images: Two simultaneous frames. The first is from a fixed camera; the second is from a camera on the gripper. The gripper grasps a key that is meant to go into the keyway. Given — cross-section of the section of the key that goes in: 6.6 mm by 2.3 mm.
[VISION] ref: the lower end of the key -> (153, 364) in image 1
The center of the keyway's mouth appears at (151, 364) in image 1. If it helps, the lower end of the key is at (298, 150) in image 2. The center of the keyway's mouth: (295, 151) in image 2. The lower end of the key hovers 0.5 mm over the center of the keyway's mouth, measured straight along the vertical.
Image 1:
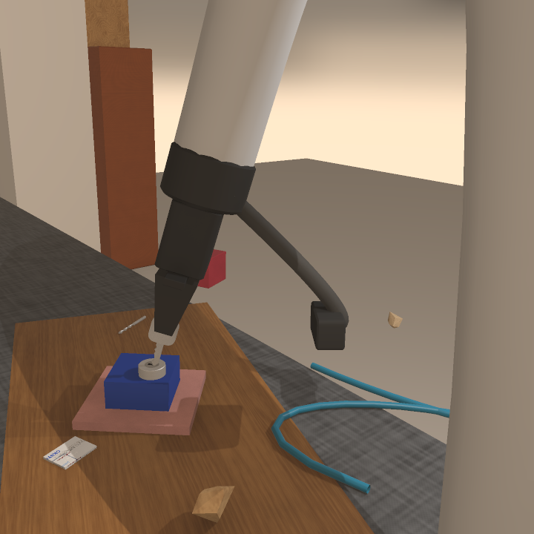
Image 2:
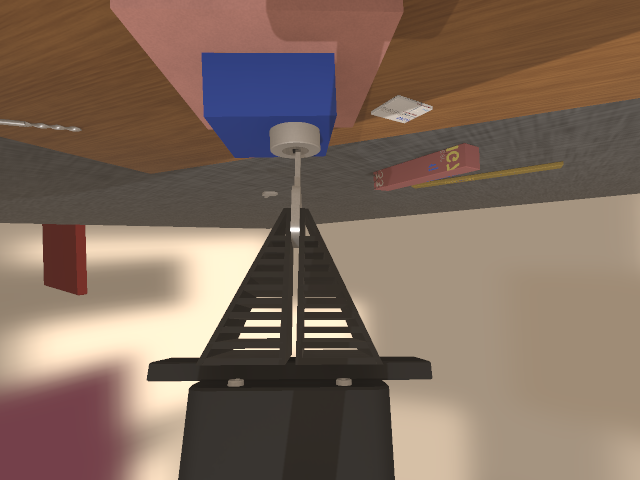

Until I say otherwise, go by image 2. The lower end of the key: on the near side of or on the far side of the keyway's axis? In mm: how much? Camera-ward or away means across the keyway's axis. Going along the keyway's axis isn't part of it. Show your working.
Image 2: leading end at (298, 150), keyway at (295, 151)
Image 1: leading end at (153, 364), keyway at (151, 364)
Let g be the gap along the axis, d the offset away from image 2's camera, and s the offset to the right in image 2
s ≈ 1.3 mm
In image 2 it looks -0.2 mm out along the axis: 0.95 g + 0.31 d = -0.2
In image 1 it looks 1.8 mm across the axis (right is positive): -0.97 d - 0.24 s = 1.8
Solving: g = 0.5 mm, d = -2.2 mm
Answer: near side, 2.2 mm

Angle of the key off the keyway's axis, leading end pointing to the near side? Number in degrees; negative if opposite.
-16

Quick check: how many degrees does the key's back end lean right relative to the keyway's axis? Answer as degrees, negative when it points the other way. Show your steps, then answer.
Leading end at (298, 150)
30 mm back along its center line: (296, 210)
If it were straight, that would be at (300, 215)
The difference has a component of 3.8 px left
At about 2.24 px/mm, that's 3.8 / 2.24 = 1.7 mm
Its back end leans asin(1.7 / 30) = 3° that way, so its leading end points right
Answer: -3
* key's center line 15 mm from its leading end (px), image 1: (158, 349)
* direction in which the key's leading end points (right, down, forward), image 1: [-0.30, 0.92, 0.25]
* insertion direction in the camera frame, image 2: [-0.04, -1.00, 0.01]
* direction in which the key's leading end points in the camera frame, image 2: [0.00, -0.96, 0.29]
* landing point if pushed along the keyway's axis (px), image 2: (298, 149)
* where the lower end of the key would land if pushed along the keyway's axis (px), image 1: (154, 365)
